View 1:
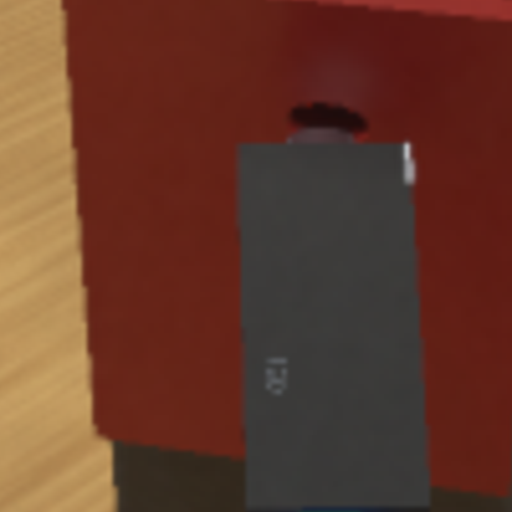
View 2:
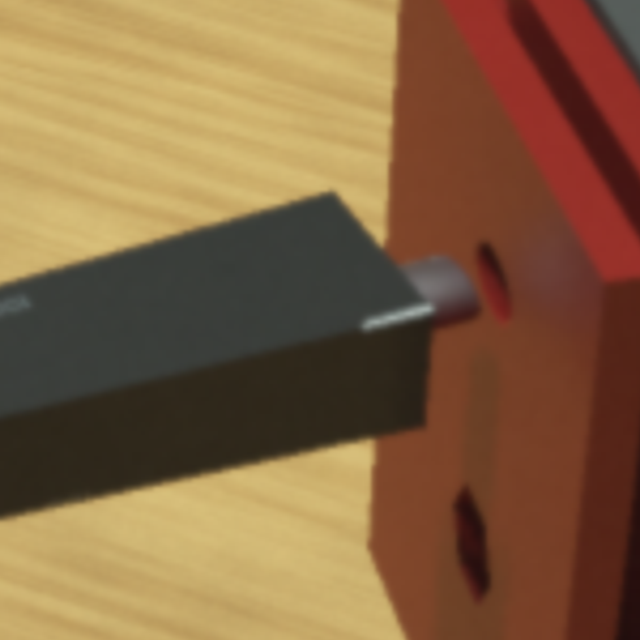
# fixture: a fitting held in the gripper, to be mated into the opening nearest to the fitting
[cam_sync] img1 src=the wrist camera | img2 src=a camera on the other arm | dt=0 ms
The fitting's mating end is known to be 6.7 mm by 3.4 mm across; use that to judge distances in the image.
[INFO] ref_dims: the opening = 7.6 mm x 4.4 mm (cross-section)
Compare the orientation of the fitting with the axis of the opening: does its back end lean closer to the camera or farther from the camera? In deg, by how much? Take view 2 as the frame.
Closer, 9 degrees
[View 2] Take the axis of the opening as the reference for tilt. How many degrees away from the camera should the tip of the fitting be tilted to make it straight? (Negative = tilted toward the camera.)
-9°
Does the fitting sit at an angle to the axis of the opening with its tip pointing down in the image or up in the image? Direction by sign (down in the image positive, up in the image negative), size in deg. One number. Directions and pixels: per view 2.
-6
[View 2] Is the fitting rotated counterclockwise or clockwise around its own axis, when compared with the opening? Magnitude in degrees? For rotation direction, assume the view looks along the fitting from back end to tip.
0 degrees
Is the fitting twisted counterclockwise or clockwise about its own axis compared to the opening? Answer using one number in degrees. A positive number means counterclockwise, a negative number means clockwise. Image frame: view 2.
0
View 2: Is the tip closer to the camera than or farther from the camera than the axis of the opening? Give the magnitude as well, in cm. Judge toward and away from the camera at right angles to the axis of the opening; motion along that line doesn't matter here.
Farther, 0.02 cm
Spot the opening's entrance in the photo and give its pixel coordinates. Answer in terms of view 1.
[327, 124]
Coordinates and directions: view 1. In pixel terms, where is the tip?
[321, 141]
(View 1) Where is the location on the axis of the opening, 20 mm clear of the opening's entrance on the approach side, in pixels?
[290, 277]
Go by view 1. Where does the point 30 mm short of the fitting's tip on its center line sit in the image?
[332, 399]
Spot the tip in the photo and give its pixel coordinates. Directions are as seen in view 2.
[459, 286]
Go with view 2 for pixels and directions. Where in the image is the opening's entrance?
[493, 282]
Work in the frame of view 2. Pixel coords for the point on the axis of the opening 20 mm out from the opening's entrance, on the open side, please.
[213, 317]
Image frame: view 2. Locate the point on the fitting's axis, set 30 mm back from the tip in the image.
[55, 387]
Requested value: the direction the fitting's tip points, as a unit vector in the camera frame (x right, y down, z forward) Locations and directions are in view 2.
[0.91, -0.22, 0.36]
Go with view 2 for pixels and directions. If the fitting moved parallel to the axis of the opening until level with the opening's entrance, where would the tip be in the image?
[492, 282]
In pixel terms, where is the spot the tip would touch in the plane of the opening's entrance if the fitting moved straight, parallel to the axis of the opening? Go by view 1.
[325, 125]
